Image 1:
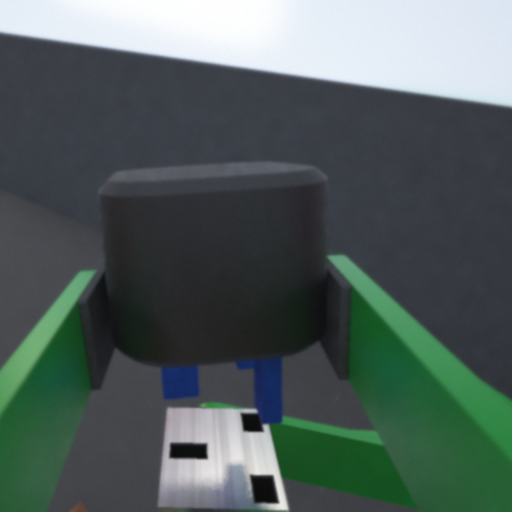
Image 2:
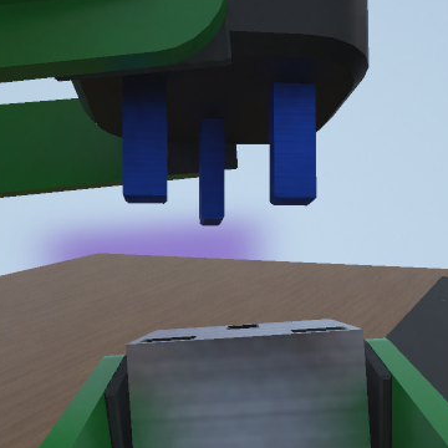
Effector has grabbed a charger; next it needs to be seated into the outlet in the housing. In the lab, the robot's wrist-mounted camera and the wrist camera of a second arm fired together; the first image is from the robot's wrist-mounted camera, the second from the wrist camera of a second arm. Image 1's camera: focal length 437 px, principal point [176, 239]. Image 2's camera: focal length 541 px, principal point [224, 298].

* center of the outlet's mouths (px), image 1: [218, 451]
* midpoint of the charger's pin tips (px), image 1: [213, 391]
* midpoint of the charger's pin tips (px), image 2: [215, 214]
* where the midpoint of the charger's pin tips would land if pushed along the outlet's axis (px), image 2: [222, 330]
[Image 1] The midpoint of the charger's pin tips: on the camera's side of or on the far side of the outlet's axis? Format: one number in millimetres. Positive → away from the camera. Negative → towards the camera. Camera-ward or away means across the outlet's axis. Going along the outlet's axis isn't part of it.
-3.5
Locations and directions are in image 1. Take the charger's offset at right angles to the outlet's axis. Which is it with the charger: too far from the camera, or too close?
Too close to the camera, 3.5 mm.
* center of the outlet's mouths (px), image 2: [243, 329]
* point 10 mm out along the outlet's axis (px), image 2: [239, 268]
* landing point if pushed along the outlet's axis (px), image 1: [212, 461]
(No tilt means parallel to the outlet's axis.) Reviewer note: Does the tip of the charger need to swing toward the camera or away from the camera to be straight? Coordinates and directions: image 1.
The tip needs to swing 3.2° away from the camera.
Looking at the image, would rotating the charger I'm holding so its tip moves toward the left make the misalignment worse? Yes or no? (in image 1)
No
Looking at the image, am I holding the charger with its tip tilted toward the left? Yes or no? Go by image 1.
No
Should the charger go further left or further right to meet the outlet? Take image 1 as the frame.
right
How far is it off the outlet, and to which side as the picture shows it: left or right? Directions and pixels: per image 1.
1.4 mm to the left
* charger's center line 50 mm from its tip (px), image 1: [203, 170]
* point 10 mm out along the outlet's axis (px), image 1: [219, 416]
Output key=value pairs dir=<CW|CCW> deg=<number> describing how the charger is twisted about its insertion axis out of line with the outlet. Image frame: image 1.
dir=CCW deg=7.4
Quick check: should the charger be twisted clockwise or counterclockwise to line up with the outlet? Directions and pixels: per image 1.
clockwise
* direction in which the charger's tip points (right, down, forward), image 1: [0.06, 0.98, 0.21]
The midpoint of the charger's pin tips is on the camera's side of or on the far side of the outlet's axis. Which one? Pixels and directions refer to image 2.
far side
